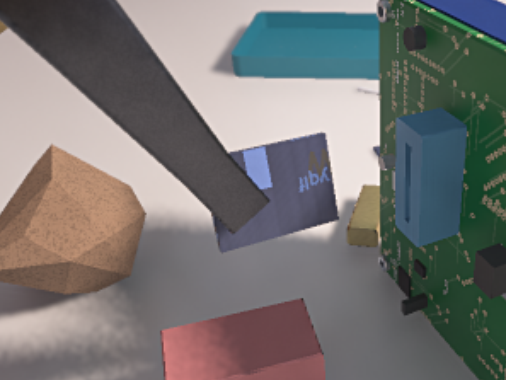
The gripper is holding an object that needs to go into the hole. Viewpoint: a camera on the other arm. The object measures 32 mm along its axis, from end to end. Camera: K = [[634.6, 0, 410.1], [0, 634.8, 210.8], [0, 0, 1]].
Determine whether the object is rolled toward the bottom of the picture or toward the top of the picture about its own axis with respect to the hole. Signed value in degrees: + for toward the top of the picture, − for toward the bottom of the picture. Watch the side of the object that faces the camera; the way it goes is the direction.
15
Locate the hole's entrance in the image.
(407, 184)
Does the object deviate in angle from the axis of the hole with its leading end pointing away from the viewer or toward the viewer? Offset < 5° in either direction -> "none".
none
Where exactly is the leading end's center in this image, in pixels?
(331, 176)
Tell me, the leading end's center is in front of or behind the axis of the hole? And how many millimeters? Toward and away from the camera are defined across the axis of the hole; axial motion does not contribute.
behind, 2 mm
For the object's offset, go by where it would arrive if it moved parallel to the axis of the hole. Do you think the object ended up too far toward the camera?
No
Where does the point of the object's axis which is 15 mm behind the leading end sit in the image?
(276, 190)
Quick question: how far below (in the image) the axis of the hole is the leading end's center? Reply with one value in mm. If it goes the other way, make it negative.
-7
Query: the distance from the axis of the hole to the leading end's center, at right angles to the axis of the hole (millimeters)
8 mm
